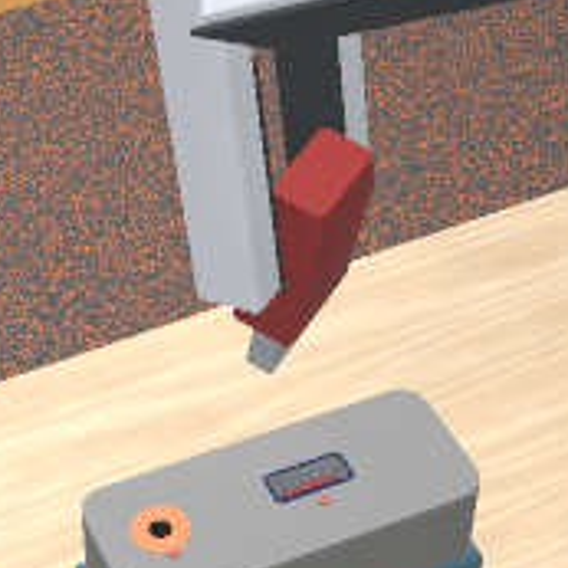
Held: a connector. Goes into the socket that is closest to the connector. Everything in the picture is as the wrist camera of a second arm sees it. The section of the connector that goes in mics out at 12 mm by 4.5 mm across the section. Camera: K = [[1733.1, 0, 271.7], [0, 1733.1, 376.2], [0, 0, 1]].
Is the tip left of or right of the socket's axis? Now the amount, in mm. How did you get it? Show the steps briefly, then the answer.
Tip at [277, 342], socket at [308, 477]
Gap along the axis ≈ 26.2 mm
Pushed straight in, it lands at [273, 459]
Its miss has a component of 36.1 px left
Scale that way ≈ 6.23 px/mm
Offset = 36.1 / 6.23 = 5.8 mm
Answer: Left, 5.8 mm

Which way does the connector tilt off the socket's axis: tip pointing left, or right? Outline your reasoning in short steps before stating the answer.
Tip at [277, 342]
30 mm back along its center line: [312, 212]
If it were straight, that would be at [282, 186]
The difference has a component of 30.3 px right
At about 7.27 px/mm, that's 30.3 / 7.27 = 4.2 mm
Its top leans asin(4.2 / 30) = 8° that way, so its tip points left
Answer: Left

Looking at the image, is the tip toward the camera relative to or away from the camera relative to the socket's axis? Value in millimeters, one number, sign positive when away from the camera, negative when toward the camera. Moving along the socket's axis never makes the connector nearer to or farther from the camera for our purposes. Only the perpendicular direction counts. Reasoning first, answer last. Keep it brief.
Tip at [277, 342], socket at [308, 477]
Gap along the axis ≈ 26.2 mm
Pushed straight in, it lands at [273, 459]
Its miss has a component of 16.1 px away from the camera
Scale that way ≈ 4.64 px/mm
Offset = 16.1 / 4.64 = 3.5 mm
Answer: 3.5

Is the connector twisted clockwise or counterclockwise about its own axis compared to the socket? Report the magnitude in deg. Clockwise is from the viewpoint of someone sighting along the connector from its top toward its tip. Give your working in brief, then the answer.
Across its tip, its midline runs from [264, 335] to [290, 349]
Matched to the socket, that would run from [271, 331] to [283, 354]
So it's rolled about 35° counterclockwise
Answer: Counterclockwise, 35°

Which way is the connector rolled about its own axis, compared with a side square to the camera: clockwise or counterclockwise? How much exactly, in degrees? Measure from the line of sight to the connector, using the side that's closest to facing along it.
Clockwise, 18°

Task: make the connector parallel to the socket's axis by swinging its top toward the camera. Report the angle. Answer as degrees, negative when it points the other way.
-9

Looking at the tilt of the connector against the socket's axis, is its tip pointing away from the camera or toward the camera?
Away
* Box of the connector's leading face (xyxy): [244, 310, 309, 376]
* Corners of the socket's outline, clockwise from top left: [266, 478], [336, 454], [351, 476], [280, 501]
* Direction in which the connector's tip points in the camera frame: [-0.15, 0.58, 0.80]
